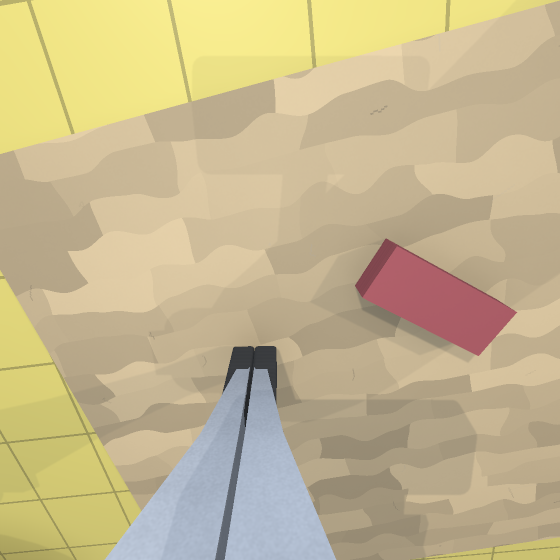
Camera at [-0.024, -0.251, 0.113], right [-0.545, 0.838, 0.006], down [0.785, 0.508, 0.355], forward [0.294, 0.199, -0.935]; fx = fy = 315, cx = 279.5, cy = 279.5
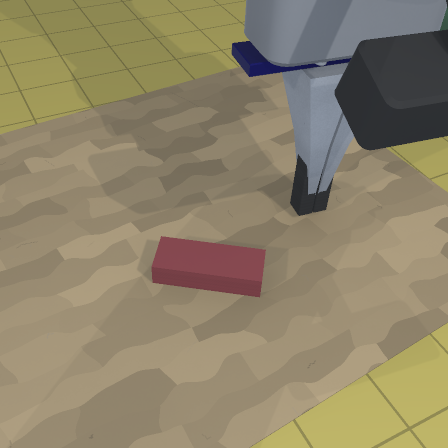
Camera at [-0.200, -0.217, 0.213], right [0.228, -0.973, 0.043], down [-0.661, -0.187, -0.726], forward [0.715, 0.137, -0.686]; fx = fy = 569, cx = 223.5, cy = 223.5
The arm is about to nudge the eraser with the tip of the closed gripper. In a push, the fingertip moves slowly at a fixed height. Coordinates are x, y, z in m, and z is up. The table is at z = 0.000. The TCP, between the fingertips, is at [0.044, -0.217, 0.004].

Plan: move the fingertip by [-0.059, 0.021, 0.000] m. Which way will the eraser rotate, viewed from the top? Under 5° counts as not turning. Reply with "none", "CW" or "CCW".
CW

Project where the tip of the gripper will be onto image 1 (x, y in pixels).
[388, 270]

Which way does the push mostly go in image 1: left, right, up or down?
right
